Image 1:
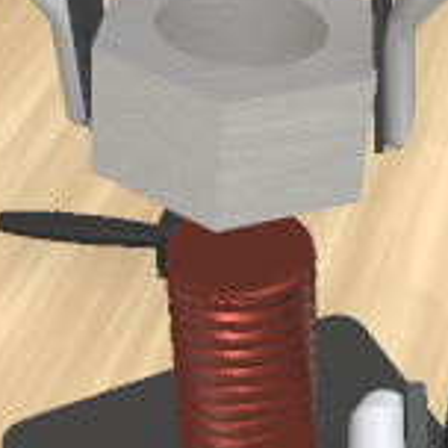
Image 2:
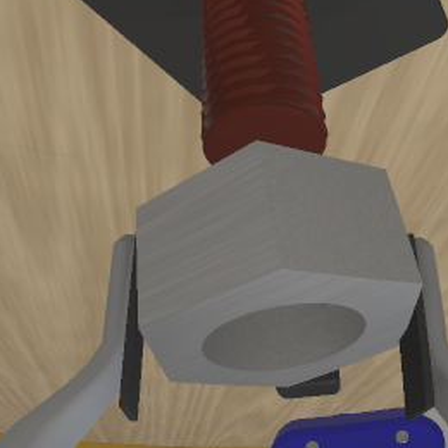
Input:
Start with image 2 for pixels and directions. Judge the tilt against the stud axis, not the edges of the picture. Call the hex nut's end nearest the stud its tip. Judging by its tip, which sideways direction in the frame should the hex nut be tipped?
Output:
Right
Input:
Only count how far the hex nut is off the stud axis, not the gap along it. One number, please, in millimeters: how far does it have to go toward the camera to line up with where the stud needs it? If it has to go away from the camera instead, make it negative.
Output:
-1.7 mm
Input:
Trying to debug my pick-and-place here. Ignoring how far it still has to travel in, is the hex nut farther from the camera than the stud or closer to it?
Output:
Closer
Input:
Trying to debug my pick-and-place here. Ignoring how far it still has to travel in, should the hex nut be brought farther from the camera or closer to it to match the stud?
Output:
Farther
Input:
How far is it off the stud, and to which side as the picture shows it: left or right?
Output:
0.8 mm to the left
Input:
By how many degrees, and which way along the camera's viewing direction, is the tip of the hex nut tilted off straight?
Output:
4° away from the camera
